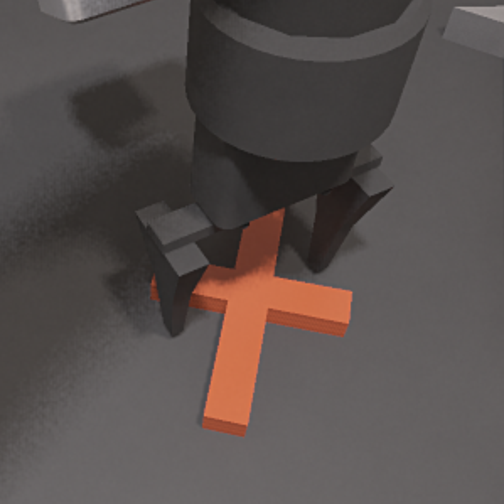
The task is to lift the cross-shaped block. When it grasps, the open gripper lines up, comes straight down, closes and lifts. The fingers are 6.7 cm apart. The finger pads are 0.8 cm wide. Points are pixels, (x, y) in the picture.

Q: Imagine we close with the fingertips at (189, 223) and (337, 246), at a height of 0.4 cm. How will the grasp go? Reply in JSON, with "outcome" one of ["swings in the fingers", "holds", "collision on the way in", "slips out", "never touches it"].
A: {"outcome": "holds"}
